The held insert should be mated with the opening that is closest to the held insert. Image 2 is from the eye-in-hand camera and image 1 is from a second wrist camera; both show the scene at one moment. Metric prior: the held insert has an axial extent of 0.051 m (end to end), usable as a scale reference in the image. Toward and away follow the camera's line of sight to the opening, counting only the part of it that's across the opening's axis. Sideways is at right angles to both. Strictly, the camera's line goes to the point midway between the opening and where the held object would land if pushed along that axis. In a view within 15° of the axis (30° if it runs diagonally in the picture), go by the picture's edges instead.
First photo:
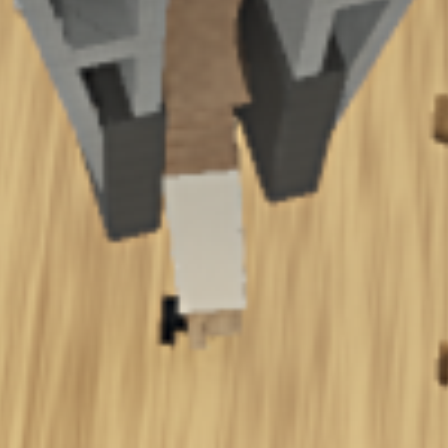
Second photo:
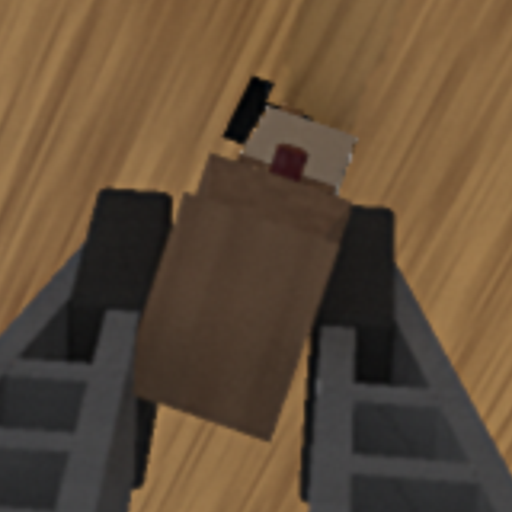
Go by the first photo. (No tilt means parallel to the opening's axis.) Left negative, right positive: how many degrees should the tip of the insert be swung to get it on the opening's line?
-21.0°

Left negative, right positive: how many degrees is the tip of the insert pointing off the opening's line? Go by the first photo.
21.0°

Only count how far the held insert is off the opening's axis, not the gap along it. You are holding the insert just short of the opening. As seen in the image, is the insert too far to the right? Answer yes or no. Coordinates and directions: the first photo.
Yes

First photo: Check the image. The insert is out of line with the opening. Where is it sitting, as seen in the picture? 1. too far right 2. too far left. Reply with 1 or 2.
1

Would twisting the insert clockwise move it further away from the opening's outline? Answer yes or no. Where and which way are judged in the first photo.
No

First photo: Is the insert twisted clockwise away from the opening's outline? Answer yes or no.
No

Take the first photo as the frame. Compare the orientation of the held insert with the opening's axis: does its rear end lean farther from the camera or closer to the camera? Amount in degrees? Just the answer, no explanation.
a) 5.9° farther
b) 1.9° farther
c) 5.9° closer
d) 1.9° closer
a

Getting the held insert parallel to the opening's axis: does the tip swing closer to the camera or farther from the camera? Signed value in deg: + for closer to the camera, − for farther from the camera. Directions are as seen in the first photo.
-5.9
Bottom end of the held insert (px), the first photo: (216, 328)
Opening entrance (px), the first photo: (186, 323)
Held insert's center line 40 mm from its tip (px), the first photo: (190, 43)
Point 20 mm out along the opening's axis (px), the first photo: (227, 246)
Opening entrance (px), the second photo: (271, 118)
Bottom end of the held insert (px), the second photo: (305, 149)
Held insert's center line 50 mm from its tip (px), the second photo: (228, 315)
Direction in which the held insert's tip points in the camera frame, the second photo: [0.14, -0.23, 0.96]
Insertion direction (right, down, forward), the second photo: [-0.05, -0.54, 0.84]
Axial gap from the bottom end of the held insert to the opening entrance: 2 mm
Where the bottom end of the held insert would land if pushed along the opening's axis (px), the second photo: (303, 138)
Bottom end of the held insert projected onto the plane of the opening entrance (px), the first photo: (212, 333)

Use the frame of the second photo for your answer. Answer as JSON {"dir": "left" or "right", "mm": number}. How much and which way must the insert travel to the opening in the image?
{"dir": "left", "mm": 2}
